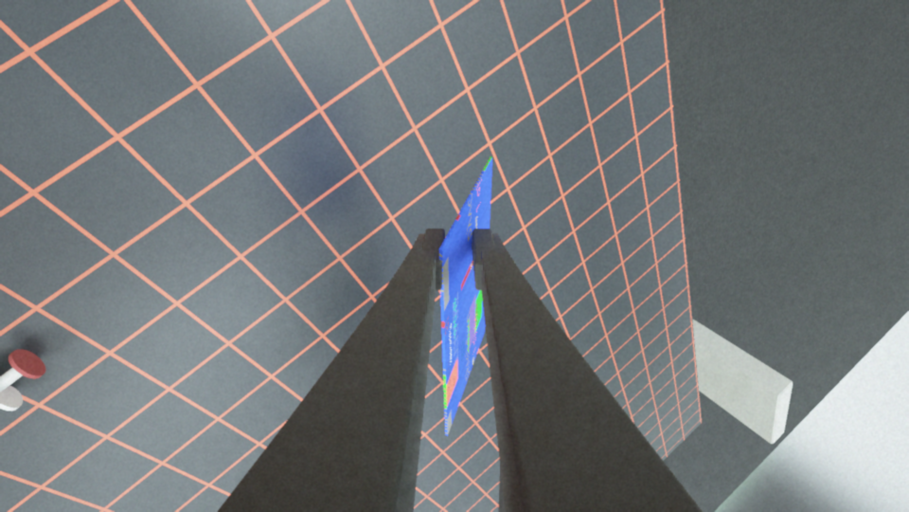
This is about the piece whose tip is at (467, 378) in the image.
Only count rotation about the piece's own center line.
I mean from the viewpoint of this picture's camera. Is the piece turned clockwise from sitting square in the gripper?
Yes
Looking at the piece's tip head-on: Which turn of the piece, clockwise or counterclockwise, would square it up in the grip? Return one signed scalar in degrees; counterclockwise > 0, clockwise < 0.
-17
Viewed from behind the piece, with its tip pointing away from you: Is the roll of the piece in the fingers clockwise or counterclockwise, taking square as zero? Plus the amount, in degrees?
Clockwise, 17 deg
